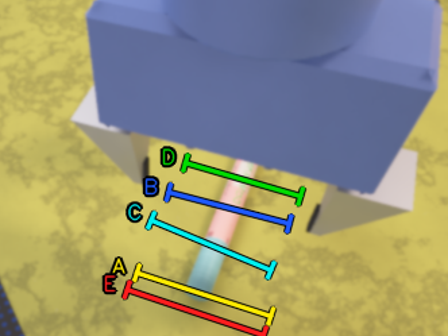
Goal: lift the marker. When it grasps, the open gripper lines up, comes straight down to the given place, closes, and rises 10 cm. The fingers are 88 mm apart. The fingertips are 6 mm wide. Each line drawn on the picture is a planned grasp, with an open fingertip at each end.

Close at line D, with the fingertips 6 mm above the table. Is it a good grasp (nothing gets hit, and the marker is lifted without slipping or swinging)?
Yes.
